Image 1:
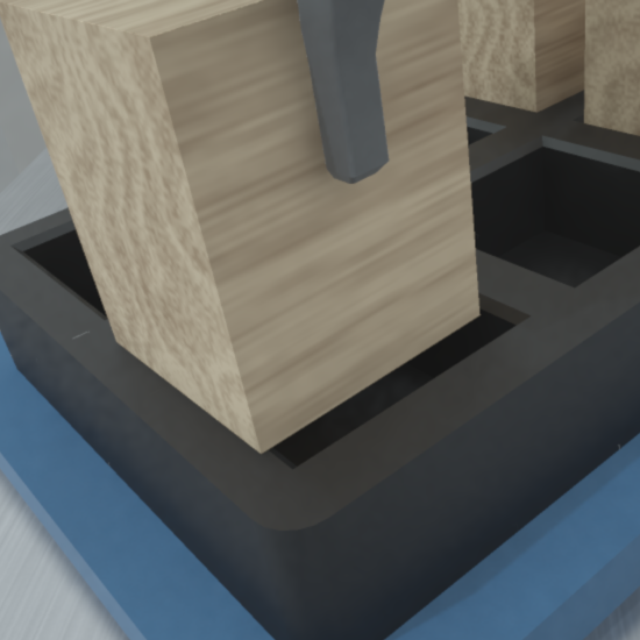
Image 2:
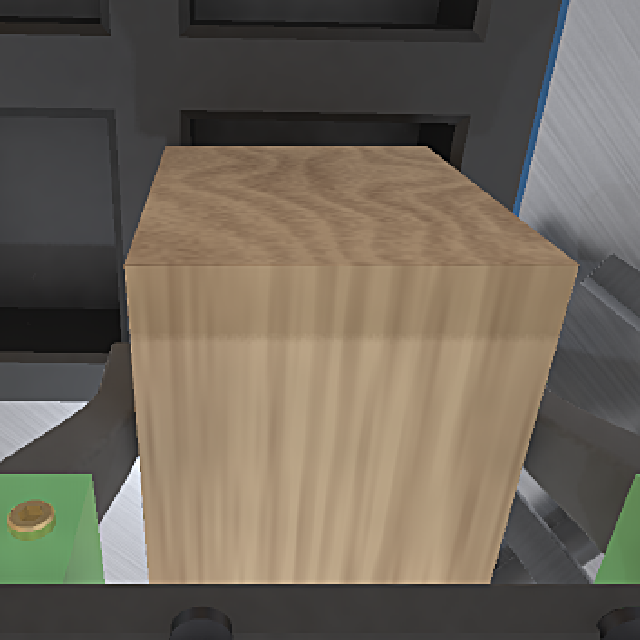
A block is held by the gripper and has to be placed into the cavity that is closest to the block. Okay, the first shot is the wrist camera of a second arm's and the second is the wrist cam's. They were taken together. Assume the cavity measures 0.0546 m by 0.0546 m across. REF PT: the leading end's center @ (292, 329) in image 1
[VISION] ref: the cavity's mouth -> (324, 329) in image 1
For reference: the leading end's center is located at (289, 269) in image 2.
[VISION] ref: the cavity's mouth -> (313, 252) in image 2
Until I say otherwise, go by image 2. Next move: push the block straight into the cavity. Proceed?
No. Shift the block 6.3 mm to the right and 2.3 mm toward the viewer. Then slide it straight in.
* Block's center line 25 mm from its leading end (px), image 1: (268, 219)
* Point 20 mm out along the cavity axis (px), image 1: (307, 242)
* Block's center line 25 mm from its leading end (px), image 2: (300, 316)
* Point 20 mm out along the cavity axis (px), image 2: (325, 286)
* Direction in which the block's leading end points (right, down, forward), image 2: [0.00, -0.50, 0.86]
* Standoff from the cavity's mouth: 0.1 mm
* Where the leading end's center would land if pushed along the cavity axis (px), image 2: (289, 269)
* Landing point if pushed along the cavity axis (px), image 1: (292, 329)

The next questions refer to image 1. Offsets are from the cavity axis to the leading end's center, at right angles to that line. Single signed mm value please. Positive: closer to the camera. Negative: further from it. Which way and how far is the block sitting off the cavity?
-2.2
